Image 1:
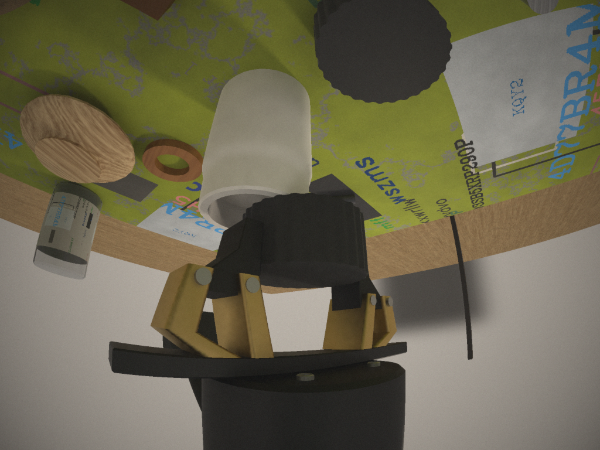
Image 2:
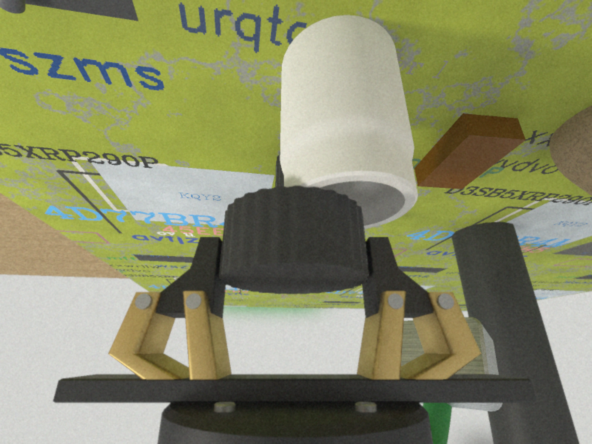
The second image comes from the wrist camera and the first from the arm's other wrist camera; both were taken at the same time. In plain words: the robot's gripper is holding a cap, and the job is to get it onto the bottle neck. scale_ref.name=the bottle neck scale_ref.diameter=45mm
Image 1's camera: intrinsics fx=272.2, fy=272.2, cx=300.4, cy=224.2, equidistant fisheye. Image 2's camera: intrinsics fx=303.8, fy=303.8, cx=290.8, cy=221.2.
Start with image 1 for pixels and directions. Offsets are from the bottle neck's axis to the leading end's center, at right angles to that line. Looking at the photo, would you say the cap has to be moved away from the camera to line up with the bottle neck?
No
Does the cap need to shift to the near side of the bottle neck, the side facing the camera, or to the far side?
near
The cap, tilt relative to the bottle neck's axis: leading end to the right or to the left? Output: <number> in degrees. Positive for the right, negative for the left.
0.0
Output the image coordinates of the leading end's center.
[303, 222]
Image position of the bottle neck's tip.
[253, 216]
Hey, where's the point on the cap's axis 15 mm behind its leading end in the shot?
[303, 257]
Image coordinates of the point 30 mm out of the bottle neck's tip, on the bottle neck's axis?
[248, 290]
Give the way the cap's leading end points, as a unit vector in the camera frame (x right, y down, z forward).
[0.00, -0.92, 0.39]
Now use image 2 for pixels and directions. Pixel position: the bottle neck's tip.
[348, 208]
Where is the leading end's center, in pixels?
[293, 219]
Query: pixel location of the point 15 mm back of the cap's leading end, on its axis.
[293, 257]
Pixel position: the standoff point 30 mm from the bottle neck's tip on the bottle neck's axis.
[355, 296]
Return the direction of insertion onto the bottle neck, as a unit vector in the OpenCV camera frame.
[0.00, -0.92, 0.39]
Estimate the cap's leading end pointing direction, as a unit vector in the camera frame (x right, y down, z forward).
[0.00, -0.92, 0.39]
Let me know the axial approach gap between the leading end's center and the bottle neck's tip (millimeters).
0.1
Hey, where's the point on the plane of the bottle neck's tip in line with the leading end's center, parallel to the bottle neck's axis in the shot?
[293, 218]
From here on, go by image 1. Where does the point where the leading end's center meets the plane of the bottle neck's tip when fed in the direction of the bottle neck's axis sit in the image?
[303, 222]
